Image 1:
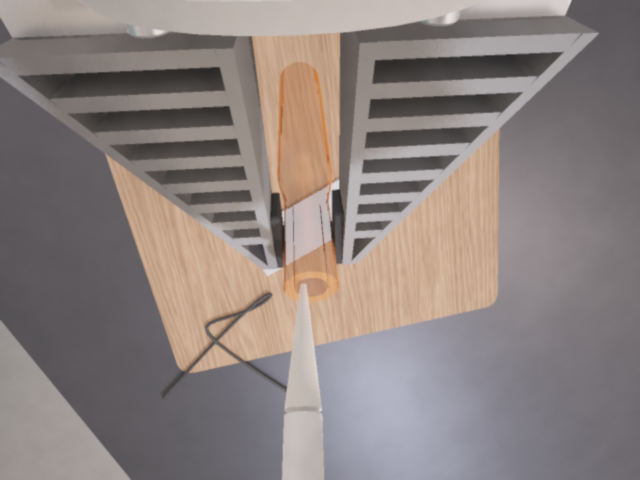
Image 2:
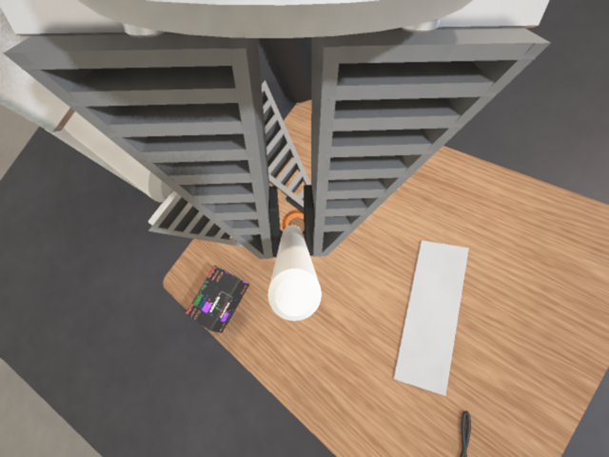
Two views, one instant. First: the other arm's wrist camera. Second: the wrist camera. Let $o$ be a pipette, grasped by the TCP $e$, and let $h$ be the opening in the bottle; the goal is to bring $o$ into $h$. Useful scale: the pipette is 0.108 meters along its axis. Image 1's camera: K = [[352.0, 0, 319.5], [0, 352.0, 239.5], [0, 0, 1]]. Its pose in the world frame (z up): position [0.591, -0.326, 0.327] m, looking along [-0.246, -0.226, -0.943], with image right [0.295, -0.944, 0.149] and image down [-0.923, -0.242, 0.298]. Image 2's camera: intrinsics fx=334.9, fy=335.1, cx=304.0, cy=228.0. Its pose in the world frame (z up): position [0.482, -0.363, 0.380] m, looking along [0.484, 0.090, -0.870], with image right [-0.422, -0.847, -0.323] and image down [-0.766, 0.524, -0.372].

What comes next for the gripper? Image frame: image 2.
Tilt the pipette's back end 3° toward the top of the picture, pivoting on its tip. Shift the pipette 2.5 mm to the right. Then guide it straight in.
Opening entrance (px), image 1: (311,287)
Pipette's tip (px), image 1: (303,285)
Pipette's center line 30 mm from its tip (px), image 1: (303,419)
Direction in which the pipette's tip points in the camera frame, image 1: [-0.03, -0.79, 0.62]
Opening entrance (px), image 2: (297,227)
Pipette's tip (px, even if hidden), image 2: (292,228)
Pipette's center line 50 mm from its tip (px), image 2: (292,242)
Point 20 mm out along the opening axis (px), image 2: (297,228)
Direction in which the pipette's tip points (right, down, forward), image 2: [-0.04, -0.09, 1.00]
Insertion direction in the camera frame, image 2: [-0.02, -0.03, 1.00]
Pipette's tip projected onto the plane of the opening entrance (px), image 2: (292,228)
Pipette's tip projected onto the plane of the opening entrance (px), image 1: (303,284)
